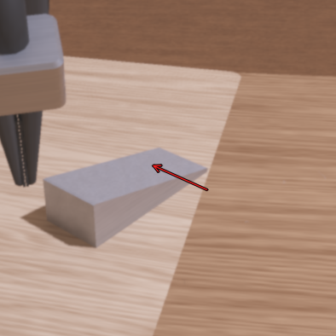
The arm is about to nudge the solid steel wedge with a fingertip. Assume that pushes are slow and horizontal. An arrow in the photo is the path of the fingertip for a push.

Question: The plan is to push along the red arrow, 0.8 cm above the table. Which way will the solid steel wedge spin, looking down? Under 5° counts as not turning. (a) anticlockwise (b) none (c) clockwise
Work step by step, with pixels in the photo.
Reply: The push goes from [207, 189] to [153, 165].
In the photo, it goes mostly left.
The center of mass is at [114, 191].
The push's line passes above the center of mass.
Pushing left, above the center of mass, turns it counterclockwise.
Answer: a
